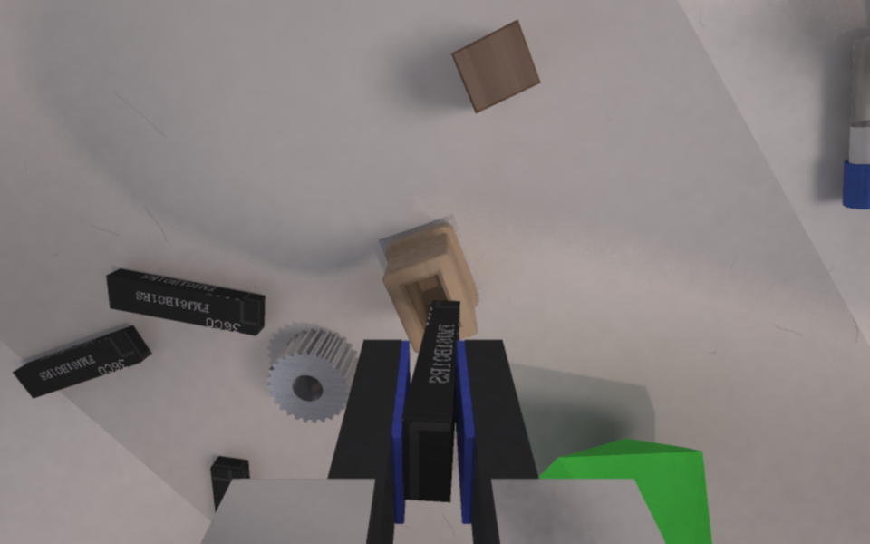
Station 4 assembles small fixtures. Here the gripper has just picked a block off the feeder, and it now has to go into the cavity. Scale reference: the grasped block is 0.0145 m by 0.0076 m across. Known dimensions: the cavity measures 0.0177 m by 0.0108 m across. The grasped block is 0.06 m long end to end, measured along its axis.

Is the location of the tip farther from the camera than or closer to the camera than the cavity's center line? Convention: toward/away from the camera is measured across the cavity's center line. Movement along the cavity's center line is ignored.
closer

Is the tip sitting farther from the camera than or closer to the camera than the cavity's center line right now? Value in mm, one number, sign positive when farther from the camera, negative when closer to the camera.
-1.7

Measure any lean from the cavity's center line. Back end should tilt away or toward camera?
away

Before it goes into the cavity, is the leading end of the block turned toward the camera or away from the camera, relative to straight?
away

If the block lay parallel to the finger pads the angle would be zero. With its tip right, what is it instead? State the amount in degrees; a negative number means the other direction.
4

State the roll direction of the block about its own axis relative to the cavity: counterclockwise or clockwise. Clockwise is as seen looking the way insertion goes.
clockwise

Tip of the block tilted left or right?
Right

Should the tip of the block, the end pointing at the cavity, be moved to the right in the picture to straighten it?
No
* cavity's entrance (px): [431, 306]
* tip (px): [446, 325]
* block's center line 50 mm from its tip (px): [431, 425]
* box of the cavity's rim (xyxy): [404, 275, 457, 335]

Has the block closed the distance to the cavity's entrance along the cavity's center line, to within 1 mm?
no
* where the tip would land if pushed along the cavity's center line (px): [445, 301]
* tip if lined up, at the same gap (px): [429, 330]
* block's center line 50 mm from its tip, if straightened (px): [446, 453]
